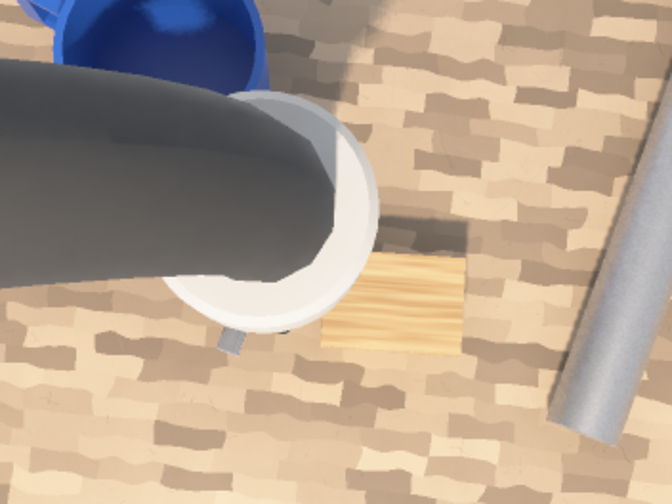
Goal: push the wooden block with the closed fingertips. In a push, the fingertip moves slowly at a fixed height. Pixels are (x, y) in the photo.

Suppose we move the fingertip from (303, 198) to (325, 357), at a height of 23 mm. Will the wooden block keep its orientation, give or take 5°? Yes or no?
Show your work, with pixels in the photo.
In the photo, it goes mostly down.
The center of mass is at (391, 303).
The push's line passes left of the center of mass.
Pushing down, left of the center of mass, turns it counterclockwise.
Answer: No
